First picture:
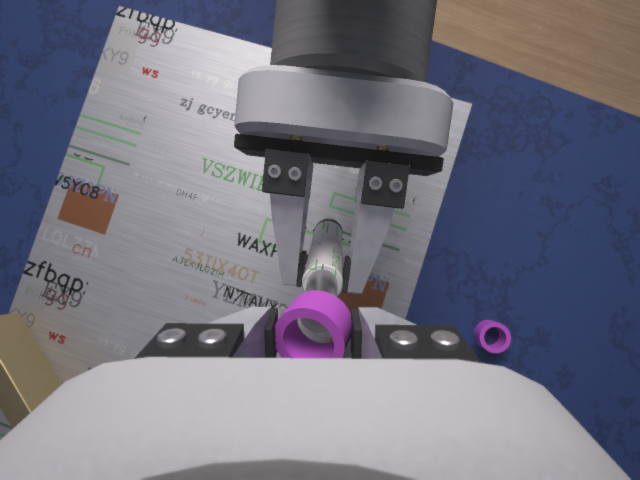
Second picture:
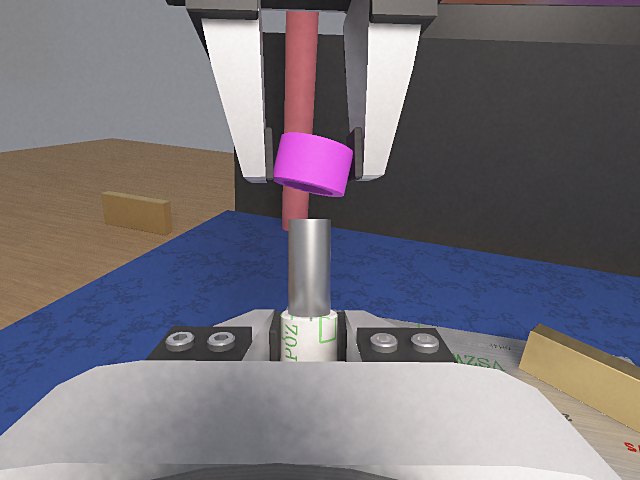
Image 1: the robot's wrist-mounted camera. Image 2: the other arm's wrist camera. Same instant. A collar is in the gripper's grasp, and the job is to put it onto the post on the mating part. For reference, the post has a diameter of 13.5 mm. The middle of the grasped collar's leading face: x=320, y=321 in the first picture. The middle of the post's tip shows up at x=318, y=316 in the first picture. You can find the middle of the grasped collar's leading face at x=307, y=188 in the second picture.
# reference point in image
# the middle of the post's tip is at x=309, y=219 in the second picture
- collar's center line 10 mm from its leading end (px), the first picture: x=311, y=336
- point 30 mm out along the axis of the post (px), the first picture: x=312, y=366
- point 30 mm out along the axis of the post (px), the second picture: x=310, y=124
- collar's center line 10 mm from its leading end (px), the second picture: x=314, y=156
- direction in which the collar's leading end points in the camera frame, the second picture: [-0.23, 0.97, 0.00]
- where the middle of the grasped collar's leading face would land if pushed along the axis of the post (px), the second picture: x=307, y=219
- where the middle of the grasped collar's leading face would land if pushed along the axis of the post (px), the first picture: x=321, y=308

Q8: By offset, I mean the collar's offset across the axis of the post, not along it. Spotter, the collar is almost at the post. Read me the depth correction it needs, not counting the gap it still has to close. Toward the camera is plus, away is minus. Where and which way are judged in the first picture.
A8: -3.5 mm

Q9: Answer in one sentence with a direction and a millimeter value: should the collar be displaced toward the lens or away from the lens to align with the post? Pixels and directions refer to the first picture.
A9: It should be displaced 3.5 mm away from the lens.

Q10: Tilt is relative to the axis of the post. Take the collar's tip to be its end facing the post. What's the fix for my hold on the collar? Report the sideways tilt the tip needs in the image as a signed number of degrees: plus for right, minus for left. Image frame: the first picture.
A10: -13°

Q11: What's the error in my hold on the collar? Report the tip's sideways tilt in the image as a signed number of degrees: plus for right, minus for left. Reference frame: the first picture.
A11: 13°
